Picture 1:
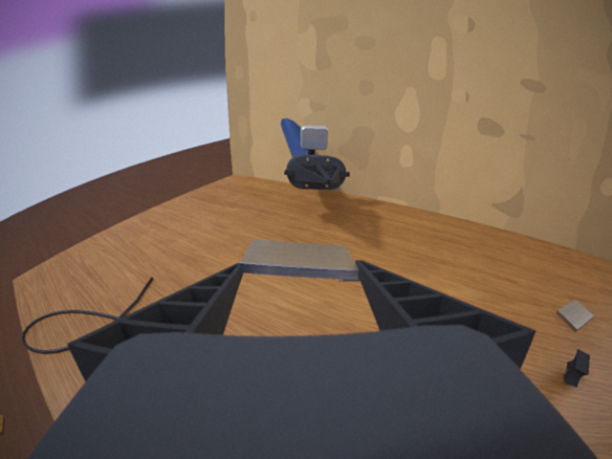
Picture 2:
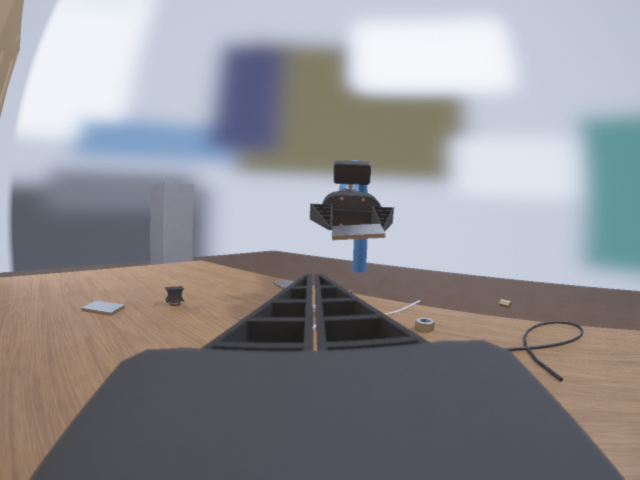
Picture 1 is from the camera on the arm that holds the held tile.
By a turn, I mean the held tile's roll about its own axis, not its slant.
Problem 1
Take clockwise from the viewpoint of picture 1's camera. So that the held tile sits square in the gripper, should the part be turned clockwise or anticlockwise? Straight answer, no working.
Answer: anticlockwise
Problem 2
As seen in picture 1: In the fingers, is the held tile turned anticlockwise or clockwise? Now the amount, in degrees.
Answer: clockwise, 5°
